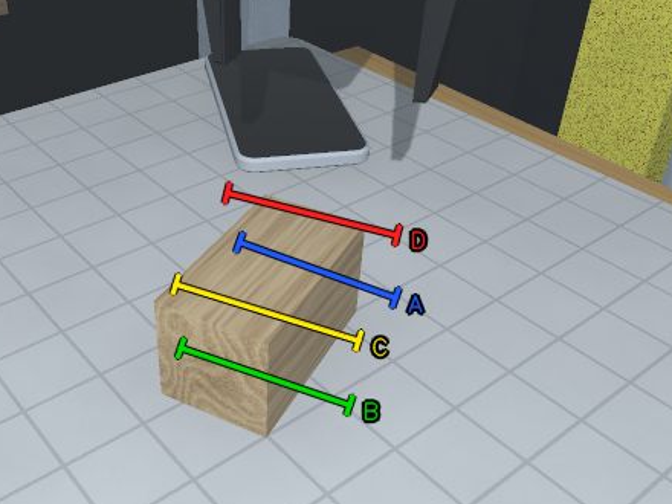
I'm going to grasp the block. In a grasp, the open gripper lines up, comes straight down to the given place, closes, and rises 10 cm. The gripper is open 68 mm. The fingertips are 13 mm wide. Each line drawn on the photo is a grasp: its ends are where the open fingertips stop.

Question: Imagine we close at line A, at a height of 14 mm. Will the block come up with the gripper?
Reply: Yes
